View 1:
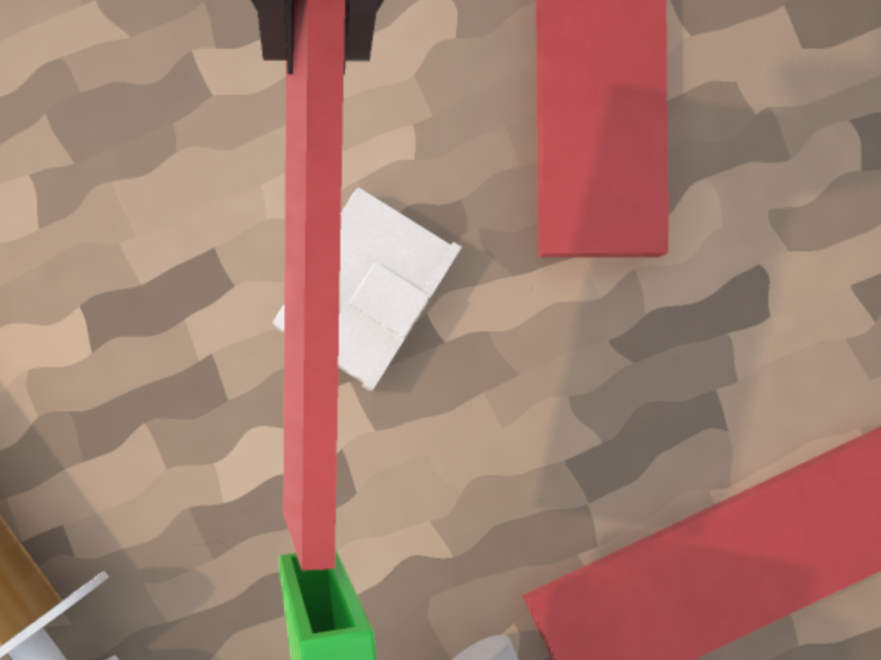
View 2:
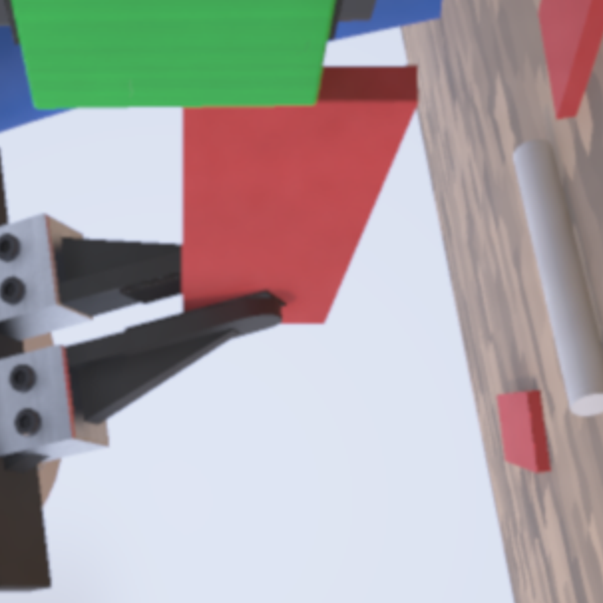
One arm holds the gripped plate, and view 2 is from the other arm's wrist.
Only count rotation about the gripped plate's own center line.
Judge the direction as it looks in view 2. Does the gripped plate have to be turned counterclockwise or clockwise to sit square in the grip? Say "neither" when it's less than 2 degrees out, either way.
Counterclockwise
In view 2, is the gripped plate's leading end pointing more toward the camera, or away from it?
Toward
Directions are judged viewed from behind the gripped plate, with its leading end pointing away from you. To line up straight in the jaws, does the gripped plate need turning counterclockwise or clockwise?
Clockwise
